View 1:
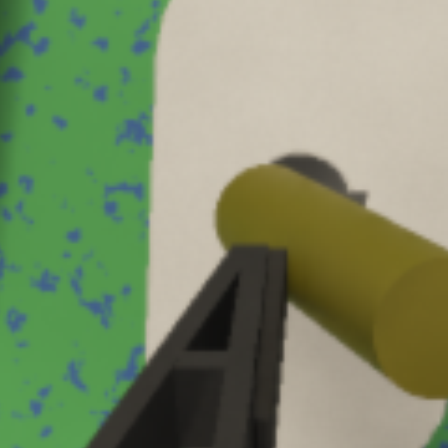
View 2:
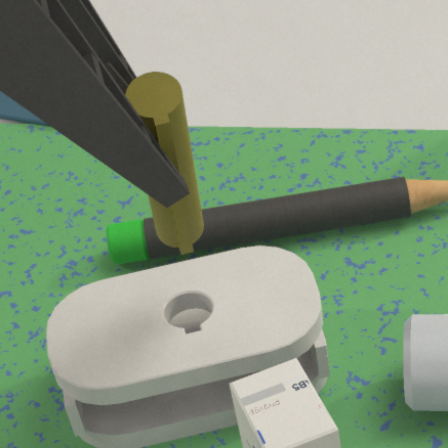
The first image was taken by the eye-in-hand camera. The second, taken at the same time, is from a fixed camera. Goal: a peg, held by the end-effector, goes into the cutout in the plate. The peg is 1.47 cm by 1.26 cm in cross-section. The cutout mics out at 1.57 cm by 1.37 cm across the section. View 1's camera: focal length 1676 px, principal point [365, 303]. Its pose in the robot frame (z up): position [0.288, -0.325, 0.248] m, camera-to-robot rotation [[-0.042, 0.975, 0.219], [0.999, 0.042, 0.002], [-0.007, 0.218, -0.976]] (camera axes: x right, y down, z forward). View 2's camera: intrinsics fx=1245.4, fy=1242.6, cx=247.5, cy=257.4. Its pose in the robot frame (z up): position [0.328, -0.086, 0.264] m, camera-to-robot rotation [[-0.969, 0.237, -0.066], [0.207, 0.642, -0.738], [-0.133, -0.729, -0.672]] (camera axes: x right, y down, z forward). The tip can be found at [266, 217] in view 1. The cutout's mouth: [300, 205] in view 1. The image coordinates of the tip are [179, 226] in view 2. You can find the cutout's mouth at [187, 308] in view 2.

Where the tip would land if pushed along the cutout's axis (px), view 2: [196, 299]
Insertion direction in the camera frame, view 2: [0.13, 0.73, 0.67]
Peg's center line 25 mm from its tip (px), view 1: [329, 257]
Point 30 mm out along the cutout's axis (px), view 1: [288, 247]

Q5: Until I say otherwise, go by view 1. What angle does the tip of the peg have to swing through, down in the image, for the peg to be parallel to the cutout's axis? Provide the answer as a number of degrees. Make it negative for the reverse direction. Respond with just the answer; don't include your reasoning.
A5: 0

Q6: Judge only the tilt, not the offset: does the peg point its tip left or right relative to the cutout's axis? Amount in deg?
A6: Left, 19°
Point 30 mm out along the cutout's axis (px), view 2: [168, 227]
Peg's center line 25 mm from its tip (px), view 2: [169, 175]
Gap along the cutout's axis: 2.71 cm

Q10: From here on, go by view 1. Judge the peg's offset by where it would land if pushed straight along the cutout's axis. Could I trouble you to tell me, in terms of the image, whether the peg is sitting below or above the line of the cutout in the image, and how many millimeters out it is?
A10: Above, 3.0 mm
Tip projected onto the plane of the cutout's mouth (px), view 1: [279, 183]

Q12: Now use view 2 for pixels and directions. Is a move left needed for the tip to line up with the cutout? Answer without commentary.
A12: Yes
